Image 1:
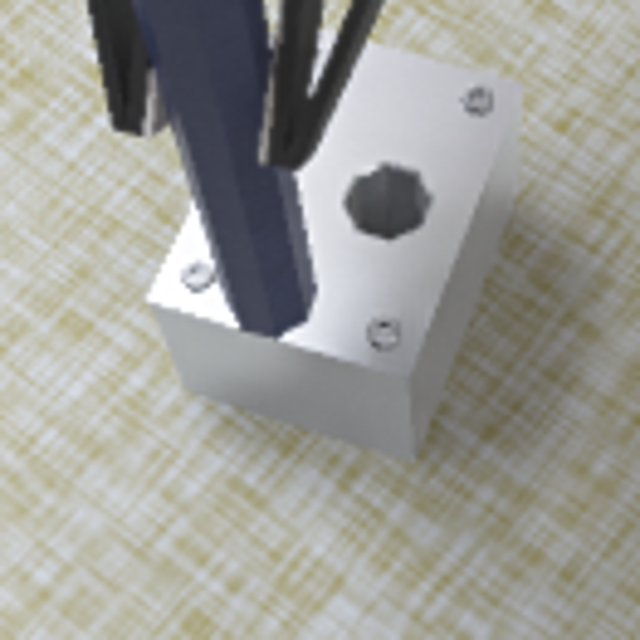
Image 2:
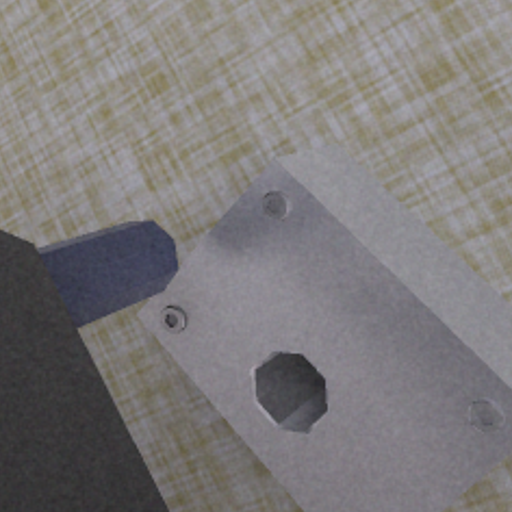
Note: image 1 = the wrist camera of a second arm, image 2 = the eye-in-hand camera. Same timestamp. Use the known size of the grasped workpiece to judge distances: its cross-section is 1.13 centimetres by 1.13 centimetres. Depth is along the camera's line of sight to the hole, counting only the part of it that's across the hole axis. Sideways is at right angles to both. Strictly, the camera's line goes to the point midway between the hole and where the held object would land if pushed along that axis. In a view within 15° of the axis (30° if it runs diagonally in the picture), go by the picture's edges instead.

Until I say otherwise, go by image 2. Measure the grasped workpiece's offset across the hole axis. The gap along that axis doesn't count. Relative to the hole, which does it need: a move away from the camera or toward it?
toward
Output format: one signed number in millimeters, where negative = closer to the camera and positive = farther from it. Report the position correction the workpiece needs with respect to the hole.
-2.5
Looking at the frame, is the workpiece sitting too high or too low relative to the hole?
Too high
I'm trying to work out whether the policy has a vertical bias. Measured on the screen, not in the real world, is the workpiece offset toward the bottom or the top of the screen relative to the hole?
Top
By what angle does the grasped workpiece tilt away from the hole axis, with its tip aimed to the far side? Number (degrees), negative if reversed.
0
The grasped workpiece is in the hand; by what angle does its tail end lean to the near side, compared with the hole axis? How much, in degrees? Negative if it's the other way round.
0
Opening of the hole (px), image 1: (387, 200)
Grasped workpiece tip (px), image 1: (271, 297)
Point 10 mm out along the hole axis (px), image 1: (384, 163)
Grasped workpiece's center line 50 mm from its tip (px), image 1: (214, 65)
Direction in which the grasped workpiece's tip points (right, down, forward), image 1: [0.01, 0.43, 0.90]
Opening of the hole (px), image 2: (289, 390)
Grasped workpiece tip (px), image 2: (145, 256)
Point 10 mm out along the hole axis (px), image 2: (266, 408)
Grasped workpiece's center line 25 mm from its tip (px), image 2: (61, 286)
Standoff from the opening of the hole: 1.62 cm
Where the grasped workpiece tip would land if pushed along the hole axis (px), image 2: (189, 240)
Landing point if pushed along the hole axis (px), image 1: (284, 351)
